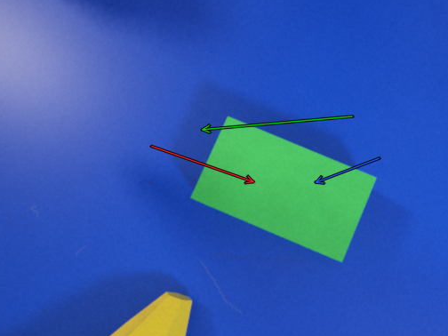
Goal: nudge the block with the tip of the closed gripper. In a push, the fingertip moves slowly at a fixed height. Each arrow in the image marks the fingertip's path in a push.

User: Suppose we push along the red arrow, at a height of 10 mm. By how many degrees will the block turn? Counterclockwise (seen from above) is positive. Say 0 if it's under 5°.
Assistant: 0
